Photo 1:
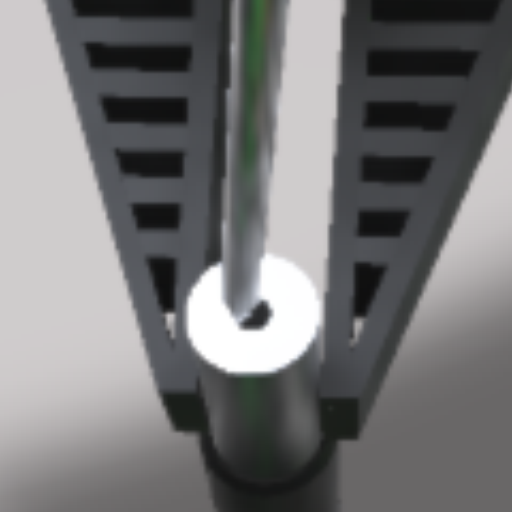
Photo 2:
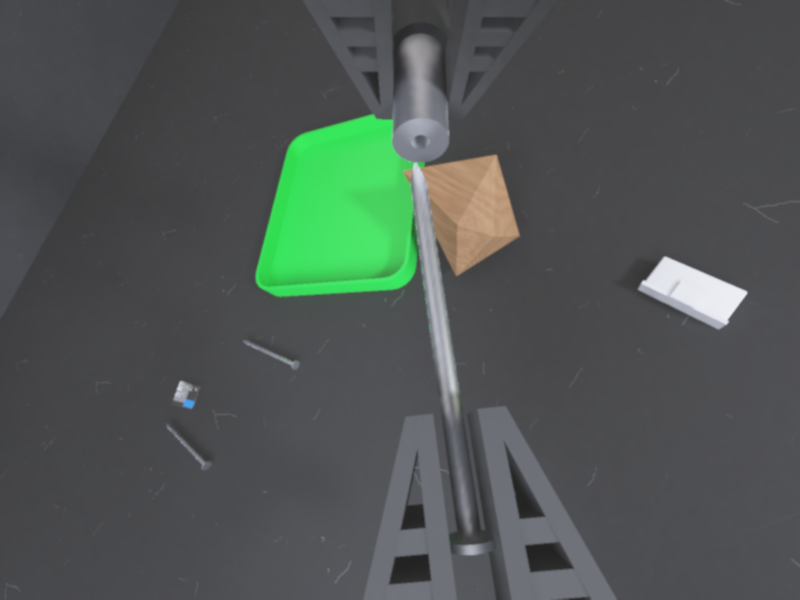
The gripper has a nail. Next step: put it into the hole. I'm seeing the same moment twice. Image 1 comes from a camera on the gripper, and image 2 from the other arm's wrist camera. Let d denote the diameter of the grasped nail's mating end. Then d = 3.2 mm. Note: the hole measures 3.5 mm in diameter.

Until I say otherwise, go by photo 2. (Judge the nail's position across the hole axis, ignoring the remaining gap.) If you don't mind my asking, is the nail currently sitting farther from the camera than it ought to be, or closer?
farther

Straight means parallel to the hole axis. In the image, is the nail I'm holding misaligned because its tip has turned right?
No

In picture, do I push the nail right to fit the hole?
Yes

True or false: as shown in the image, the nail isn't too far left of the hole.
False

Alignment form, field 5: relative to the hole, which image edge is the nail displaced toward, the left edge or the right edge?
Left edge
